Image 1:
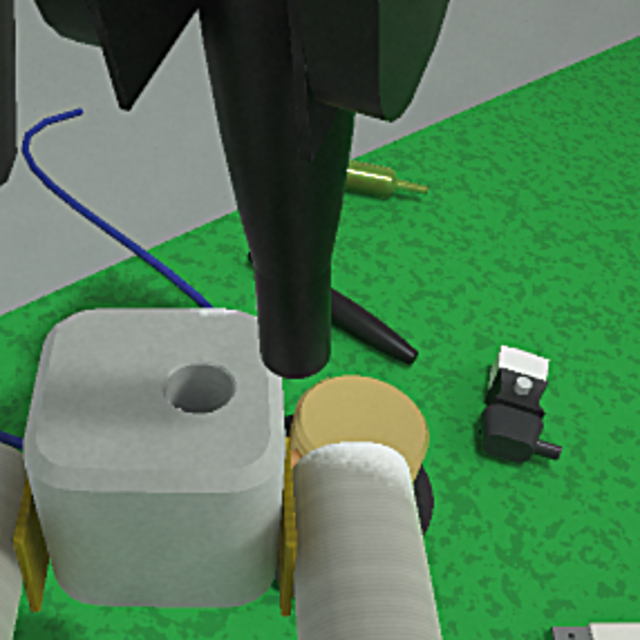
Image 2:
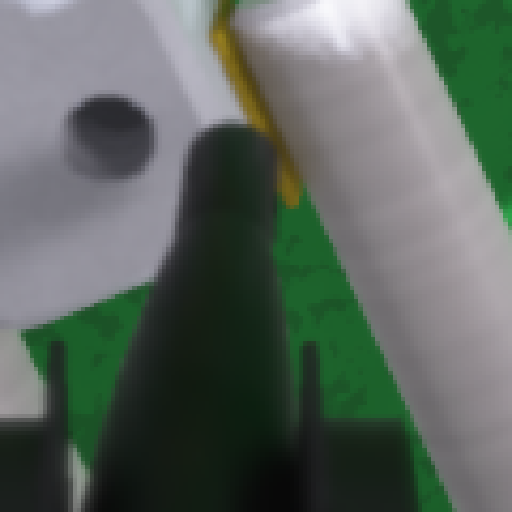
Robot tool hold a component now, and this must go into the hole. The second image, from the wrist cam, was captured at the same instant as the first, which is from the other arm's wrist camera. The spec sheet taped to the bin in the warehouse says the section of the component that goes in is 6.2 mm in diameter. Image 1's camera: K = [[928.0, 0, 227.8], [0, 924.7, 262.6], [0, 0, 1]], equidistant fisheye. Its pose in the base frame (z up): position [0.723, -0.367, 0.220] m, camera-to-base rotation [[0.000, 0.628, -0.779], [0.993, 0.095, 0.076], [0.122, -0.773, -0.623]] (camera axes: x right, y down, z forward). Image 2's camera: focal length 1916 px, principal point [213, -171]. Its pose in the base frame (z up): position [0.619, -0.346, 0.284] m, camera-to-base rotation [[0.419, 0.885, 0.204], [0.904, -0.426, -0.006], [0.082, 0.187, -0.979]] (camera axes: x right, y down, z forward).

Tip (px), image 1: [295, 353]
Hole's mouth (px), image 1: [199, 386]
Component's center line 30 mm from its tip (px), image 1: [283, 53]
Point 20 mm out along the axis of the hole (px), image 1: [194, 213]
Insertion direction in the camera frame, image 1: [0.00, 0.78, 0.63]
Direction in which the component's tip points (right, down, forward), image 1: [0.08, 0.73, 0.68]
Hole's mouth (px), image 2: [108, 140]
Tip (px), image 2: [232, 161]
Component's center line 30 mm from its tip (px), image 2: [199, 449]
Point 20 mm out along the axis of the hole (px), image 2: [80, 271]
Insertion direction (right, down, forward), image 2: [0.03, -0.24, 0.97]
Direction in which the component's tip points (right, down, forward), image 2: [0.07, -0.33, 0.94]
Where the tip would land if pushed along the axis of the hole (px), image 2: [234, 122]
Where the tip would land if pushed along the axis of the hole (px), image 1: [292, 405]
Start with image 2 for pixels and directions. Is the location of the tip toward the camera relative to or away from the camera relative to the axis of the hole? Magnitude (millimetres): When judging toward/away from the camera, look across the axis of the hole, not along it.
Toward, 2.5 mm
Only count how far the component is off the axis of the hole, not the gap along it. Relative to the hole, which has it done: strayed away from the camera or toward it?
toward
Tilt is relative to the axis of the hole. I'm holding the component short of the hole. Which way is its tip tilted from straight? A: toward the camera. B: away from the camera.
A
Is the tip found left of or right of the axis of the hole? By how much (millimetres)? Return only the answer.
Right, 8.6 mm
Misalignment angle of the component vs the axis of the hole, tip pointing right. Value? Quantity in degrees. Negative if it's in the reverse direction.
1
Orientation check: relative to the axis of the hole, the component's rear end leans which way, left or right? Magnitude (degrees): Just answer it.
Left, 1 deg
